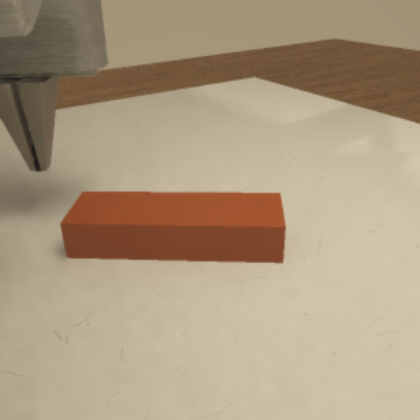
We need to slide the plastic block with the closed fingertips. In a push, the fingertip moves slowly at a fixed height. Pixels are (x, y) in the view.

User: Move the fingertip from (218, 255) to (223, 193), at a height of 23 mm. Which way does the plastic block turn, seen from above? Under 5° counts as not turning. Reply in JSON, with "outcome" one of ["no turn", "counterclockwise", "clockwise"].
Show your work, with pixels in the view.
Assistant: In the view, it goes mostly up.
The center of mass is at (175, 224). Projected to the push's height, it's at (175, 214).
The push's line passes right of the center of mass.
Pushing up, right of the center of mass, turns it counterclockwise.
Answer: {"outcome": "counterclockwise"}
